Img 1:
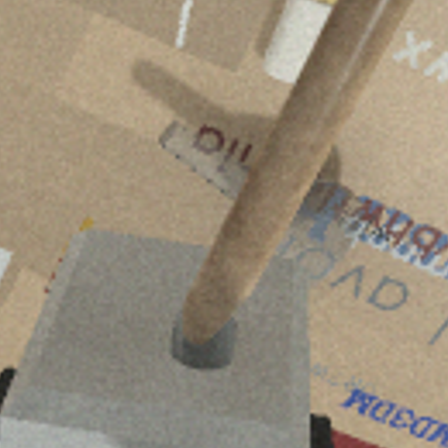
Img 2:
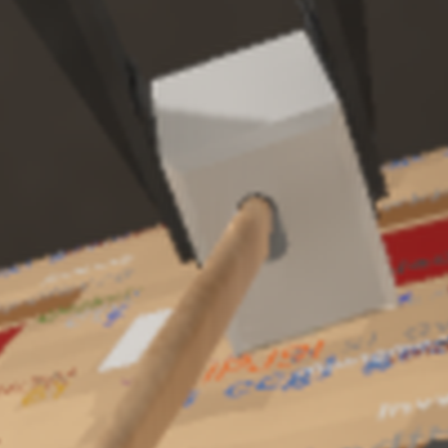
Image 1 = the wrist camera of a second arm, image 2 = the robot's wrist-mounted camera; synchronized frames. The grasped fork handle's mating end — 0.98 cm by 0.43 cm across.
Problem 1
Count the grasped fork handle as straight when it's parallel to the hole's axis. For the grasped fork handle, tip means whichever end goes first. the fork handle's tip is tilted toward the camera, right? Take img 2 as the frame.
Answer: no

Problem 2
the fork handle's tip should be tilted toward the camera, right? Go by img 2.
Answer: yes
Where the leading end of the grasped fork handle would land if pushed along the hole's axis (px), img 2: [258, 213]
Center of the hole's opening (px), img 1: [203, 336]
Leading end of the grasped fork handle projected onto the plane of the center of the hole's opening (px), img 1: [199, 349]
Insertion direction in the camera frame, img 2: [0.06, -0.51, 0.86]
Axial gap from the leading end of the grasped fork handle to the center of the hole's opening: 0.28 cm
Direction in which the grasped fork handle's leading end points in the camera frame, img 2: [0.36, -0.43, 0.83]
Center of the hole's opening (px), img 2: [262, 228]
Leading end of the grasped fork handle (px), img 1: [203, 325]
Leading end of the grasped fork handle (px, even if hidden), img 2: [260, 221]
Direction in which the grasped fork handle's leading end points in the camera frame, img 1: [-0.35, 0.70, 0.63]
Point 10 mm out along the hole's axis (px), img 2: [269, 257]
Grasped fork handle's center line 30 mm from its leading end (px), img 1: [342, 63]

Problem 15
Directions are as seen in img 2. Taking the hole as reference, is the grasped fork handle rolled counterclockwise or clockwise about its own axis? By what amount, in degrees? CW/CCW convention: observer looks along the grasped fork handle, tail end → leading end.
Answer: Clockwise, 20 degrees
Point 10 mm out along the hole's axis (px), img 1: [217, 245]
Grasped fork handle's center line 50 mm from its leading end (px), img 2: [175, 362]

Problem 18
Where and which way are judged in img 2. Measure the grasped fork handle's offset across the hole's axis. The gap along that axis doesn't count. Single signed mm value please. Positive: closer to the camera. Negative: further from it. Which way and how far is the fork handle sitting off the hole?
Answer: 2.5

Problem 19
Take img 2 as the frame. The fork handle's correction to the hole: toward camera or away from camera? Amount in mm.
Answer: Away from camera, 2.5 mm.

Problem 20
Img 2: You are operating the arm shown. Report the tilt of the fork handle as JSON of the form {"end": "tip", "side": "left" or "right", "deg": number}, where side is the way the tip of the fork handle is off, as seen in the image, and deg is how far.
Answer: {"end": "tip", "side": "right", "deg": 16}

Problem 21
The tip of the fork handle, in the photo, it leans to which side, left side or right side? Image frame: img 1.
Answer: left

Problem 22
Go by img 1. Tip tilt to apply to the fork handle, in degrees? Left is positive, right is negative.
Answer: -15°

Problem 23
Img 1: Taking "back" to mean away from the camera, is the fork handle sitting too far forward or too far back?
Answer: too far forward

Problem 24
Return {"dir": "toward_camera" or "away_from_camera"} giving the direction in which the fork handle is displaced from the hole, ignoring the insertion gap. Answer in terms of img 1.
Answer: {"dir": "toward_camera"}
